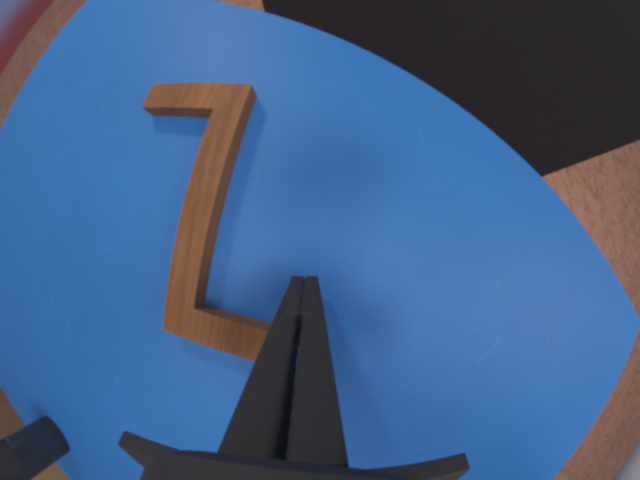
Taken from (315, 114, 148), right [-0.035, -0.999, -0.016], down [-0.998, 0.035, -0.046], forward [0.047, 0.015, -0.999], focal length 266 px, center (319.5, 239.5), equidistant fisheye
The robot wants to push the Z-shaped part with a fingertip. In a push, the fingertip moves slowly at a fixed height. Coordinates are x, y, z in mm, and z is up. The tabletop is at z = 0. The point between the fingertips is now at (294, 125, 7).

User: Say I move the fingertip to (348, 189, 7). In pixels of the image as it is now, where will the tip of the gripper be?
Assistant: (194, 198)

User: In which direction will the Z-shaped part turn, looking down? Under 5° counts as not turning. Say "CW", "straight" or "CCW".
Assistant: straight

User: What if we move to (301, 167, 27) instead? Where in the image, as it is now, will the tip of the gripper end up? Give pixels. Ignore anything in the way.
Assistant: (215, 283)
